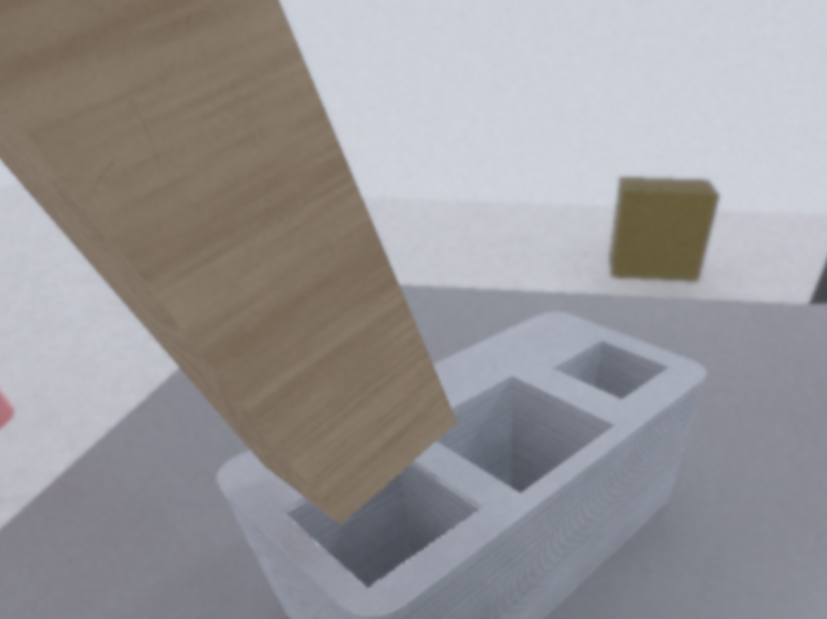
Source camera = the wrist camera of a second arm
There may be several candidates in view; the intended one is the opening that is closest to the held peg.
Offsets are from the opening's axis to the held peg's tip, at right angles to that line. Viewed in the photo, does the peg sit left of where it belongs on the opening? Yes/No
Yes
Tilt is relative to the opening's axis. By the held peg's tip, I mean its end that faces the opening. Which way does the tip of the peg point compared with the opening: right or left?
Right
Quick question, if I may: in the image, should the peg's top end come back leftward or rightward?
It should come back 15° rightward.
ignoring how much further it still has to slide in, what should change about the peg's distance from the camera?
make it closer
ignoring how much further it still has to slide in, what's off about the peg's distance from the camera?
it's too far
